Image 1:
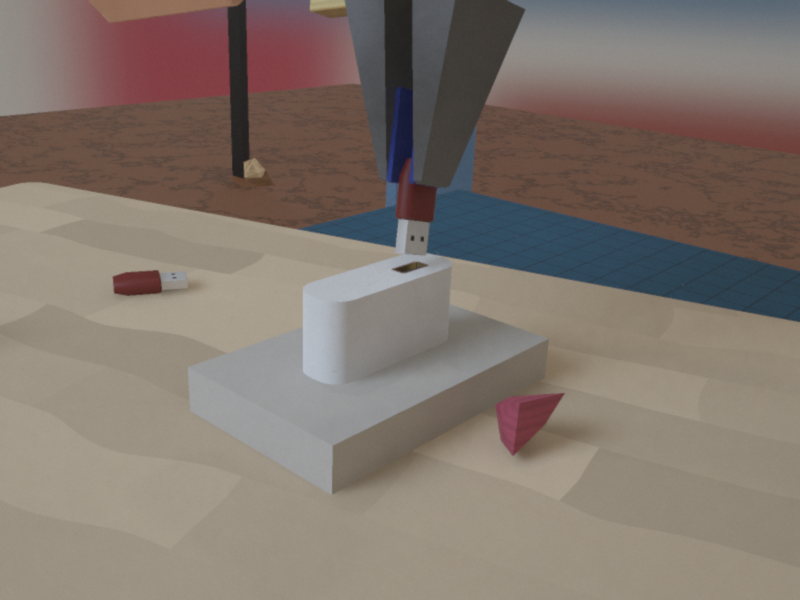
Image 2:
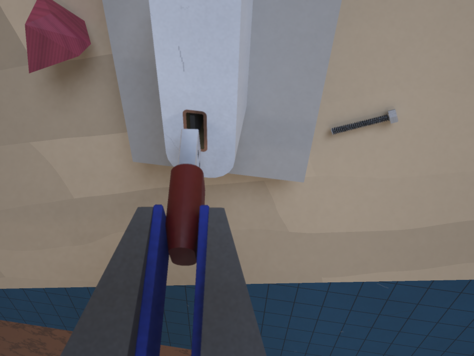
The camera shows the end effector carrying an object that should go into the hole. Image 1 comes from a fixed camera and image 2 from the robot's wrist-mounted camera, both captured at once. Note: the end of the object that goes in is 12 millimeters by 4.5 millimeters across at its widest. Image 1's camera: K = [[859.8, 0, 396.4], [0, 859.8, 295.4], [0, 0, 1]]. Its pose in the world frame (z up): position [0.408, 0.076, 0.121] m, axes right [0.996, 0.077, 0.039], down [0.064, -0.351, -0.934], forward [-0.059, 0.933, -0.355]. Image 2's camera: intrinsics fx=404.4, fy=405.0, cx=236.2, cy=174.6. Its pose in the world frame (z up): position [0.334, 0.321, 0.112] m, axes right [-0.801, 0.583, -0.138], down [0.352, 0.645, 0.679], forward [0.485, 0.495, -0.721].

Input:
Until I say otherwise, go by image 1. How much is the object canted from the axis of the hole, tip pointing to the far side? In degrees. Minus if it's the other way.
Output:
-16
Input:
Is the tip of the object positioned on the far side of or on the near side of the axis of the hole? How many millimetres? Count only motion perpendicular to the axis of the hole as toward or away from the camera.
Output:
0 mm
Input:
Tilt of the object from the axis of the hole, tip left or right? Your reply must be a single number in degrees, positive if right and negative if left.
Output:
-3
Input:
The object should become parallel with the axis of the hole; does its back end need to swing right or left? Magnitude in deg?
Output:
3° left
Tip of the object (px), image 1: (410,254)
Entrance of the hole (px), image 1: (410,267)
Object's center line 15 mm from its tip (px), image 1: (415,211)
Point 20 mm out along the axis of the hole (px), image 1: (412,212)
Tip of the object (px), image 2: (191,142)
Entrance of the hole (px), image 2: (195,131)
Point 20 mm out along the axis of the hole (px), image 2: (178,180)
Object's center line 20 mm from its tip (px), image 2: (186,207)
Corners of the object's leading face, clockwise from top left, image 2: (181,128), (198,128), (201,154), (185,154)
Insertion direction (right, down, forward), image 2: [0.14, -0.68, 0.72]
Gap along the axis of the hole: 5 mm
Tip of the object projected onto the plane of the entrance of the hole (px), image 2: (195,131)
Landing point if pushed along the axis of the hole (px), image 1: (410,267)
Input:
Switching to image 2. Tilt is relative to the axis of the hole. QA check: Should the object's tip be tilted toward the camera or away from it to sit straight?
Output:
The tip should be tilted 12° away from the camera.
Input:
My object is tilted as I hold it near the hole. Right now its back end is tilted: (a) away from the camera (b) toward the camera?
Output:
a
